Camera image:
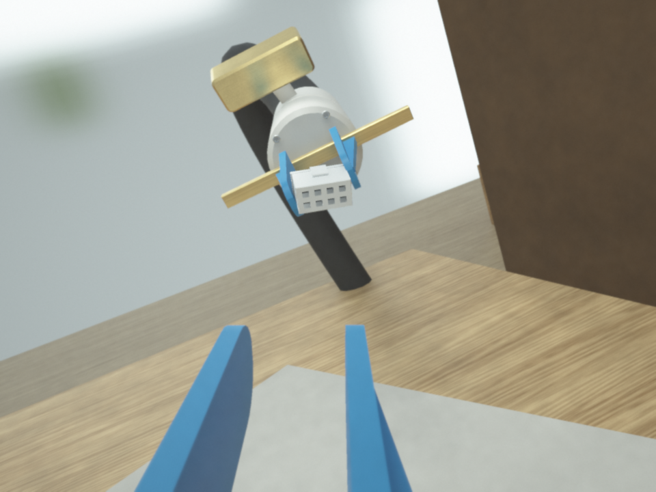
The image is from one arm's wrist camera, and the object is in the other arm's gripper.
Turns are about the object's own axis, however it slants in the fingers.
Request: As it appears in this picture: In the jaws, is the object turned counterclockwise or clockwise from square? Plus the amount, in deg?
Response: 18.6° clockwise
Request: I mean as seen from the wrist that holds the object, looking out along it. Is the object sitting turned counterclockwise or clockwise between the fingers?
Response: Counterclockwise
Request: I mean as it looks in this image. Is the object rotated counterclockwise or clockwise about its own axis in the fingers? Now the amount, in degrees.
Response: 18.6° clockwise
